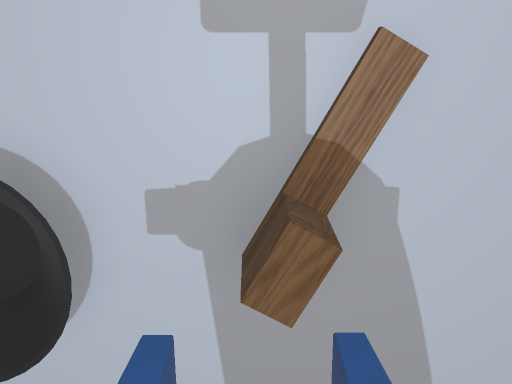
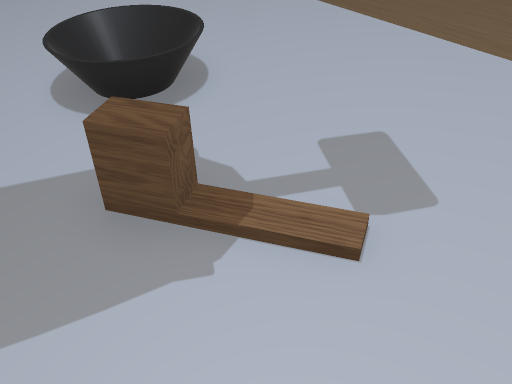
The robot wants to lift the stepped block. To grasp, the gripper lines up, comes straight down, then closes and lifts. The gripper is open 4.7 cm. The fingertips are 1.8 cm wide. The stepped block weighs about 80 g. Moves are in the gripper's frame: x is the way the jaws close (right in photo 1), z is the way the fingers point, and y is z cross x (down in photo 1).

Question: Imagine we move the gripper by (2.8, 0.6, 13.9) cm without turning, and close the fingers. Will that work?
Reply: Yes

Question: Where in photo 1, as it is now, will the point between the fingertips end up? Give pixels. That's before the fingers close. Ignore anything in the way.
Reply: (301, 223)
